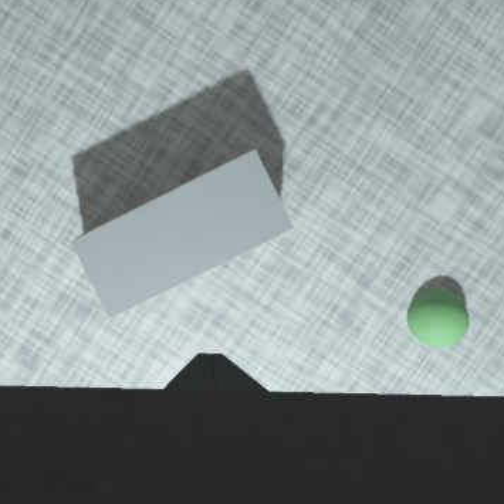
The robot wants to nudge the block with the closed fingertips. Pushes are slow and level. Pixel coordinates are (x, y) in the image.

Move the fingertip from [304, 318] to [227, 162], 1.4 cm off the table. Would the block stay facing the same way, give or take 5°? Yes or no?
No
